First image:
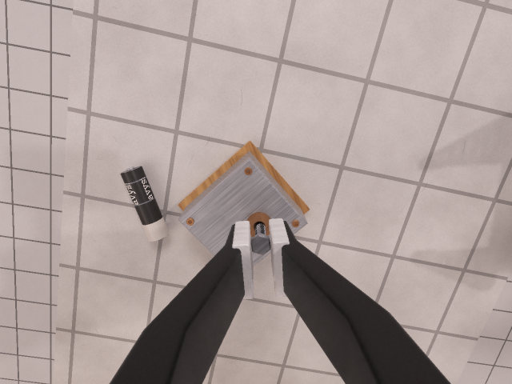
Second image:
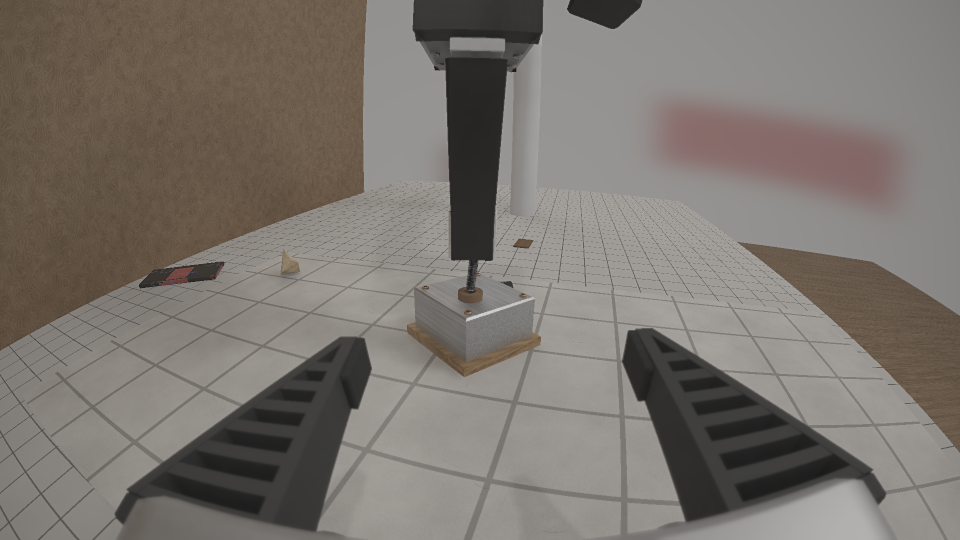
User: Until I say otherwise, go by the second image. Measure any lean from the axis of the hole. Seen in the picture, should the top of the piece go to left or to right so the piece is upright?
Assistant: left
